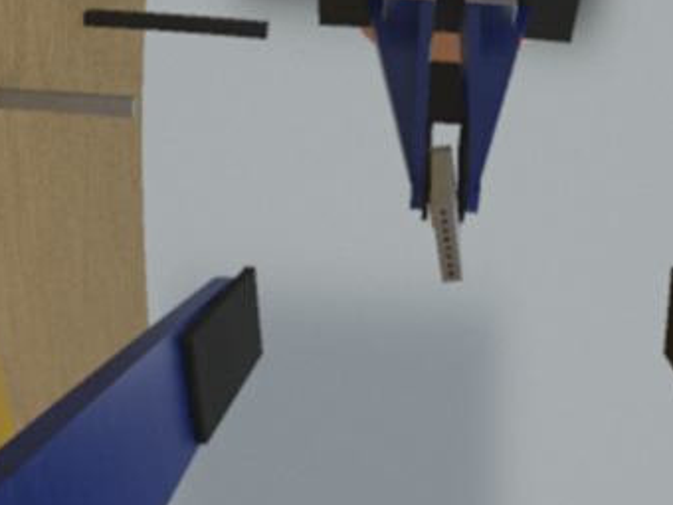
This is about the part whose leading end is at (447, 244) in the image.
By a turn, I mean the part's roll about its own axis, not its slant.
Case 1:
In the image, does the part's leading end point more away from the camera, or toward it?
toward
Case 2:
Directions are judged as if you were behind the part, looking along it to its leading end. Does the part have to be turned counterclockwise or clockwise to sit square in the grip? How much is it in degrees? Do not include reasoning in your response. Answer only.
counterclockwise, 10.8°
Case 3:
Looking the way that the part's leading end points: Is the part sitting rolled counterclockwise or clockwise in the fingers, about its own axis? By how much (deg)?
clockwise, 10.8°
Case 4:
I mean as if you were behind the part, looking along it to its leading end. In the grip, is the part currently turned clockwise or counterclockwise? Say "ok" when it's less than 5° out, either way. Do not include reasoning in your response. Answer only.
clockwise
